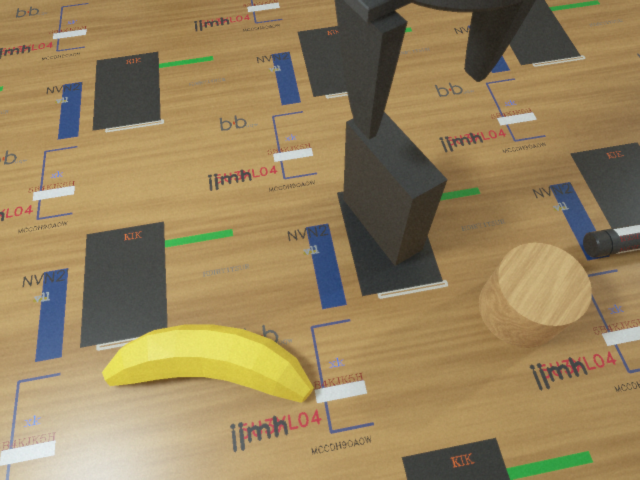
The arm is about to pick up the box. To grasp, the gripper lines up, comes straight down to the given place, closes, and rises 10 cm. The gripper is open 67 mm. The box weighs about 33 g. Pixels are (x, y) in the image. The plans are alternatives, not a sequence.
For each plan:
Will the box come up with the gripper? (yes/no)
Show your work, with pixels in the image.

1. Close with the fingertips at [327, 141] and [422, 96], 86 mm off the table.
Way in: clear.
Between the pads: nothing. They close 2 mm short of it.
Answer: no

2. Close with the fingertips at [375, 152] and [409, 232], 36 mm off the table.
Way in: a finger hits the box at [429, 189].
Answer: no

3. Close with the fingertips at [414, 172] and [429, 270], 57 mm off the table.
Way in: a finger hits the box at [415, 145].
Answer: no
